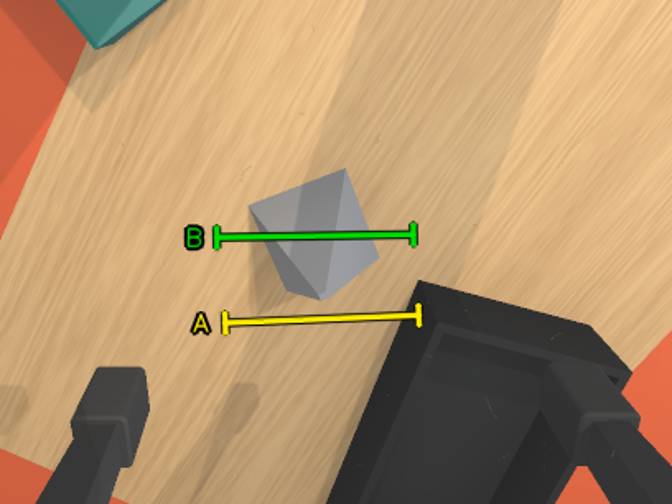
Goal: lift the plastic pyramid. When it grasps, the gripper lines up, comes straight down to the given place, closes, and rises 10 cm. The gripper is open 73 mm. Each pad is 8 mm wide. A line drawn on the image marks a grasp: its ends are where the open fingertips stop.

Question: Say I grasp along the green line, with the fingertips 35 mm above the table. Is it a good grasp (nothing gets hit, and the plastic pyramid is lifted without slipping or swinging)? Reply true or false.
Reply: false
